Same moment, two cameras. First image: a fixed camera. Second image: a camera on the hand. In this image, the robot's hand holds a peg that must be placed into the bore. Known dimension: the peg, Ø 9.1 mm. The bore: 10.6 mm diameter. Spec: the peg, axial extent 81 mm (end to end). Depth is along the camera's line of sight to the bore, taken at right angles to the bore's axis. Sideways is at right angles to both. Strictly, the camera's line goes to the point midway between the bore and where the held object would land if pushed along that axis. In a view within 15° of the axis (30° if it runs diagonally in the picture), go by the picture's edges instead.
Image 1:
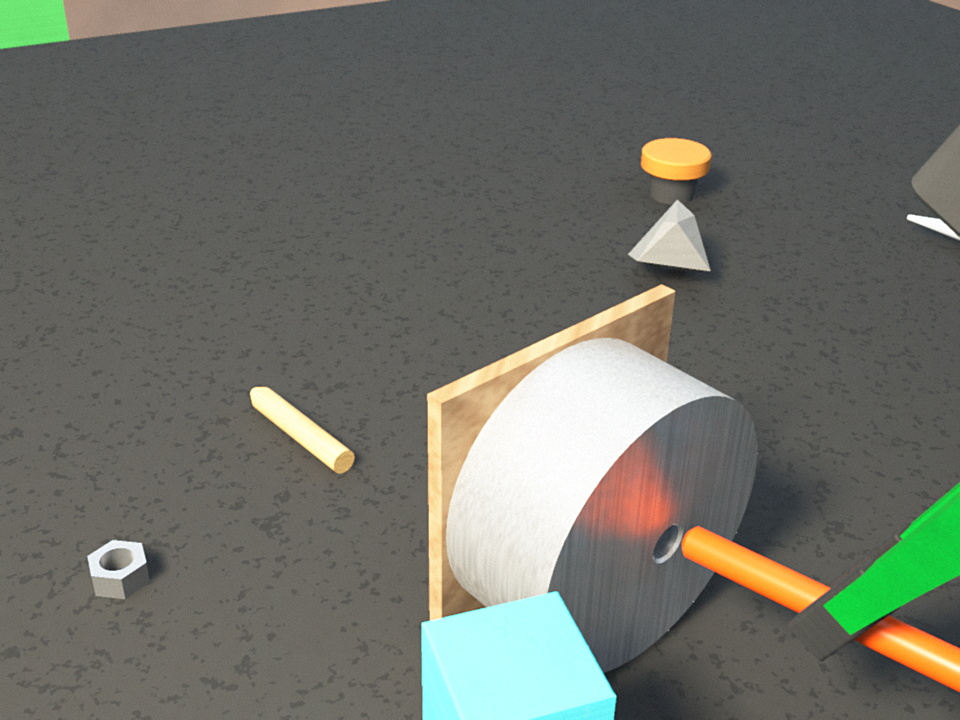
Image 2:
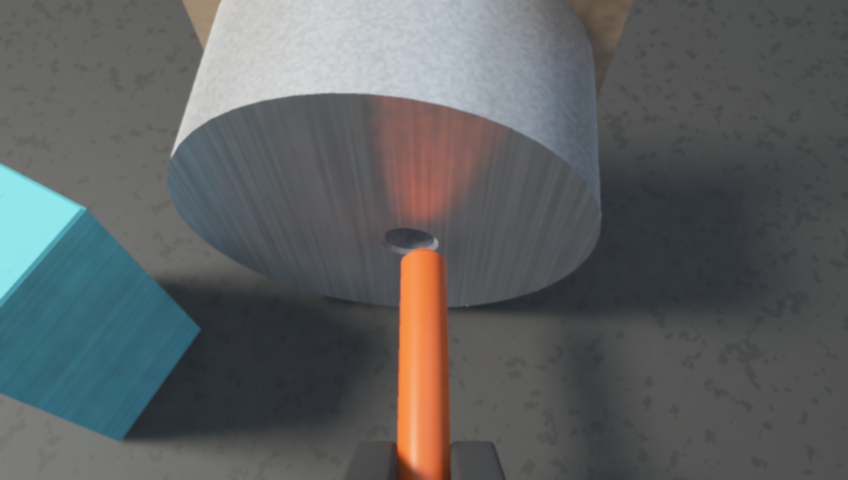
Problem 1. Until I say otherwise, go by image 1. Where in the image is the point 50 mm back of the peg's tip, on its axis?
(859, 622)
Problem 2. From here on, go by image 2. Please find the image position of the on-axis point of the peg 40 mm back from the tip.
(424, 458)
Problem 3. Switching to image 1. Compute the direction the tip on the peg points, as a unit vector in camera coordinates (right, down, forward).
[-0.73, -0.30, 0.62]
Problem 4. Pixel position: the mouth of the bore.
(668, 543)
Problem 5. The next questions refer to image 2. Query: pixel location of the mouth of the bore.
(408, 242)
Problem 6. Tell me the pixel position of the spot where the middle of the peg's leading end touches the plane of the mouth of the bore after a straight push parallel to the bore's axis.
(425, 239)
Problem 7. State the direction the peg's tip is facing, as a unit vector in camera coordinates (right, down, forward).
[0.00, -0.85, 0.53]
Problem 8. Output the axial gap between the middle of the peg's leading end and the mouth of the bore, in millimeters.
4 mm
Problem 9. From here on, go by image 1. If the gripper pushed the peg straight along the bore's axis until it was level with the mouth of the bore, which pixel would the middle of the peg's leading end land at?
(677, 532)
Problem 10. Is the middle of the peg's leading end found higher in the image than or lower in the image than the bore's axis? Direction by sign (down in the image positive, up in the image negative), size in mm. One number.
-4
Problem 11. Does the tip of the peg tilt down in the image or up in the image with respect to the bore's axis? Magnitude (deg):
down, 7°
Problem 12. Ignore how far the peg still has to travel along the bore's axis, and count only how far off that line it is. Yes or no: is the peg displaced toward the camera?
No
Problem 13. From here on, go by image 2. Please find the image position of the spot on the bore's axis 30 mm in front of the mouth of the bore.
(393, 383)
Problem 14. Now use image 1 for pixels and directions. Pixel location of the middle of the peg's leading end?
(688, 540)
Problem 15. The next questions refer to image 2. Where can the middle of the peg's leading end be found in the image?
(424, 256)
